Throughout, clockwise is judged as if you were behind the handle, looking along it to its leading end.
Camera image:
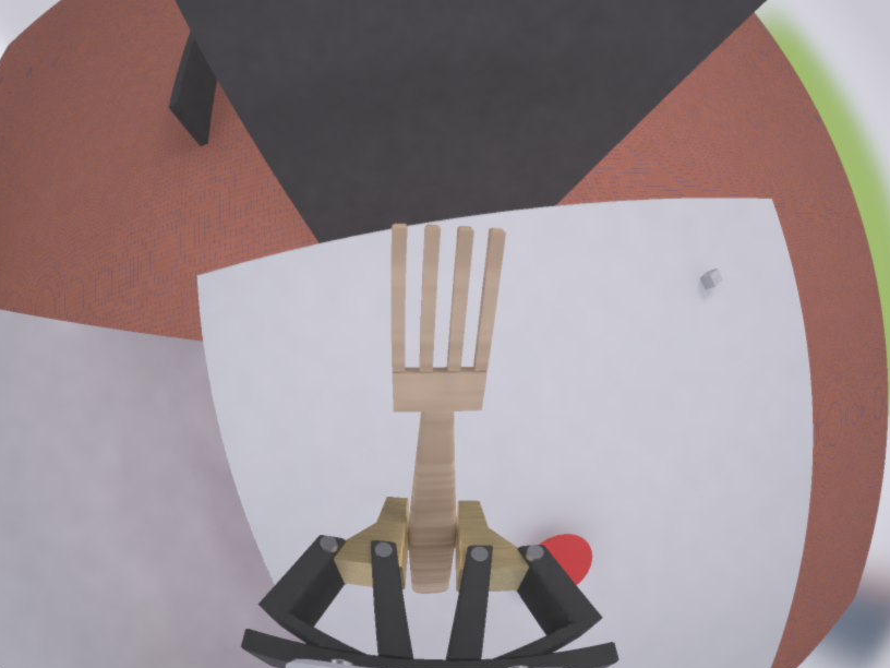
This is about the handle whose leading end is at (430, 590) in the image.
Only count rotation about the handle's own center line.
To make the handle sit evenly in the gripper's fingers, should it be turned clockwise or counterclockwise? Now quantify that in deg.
6.4° clockwise
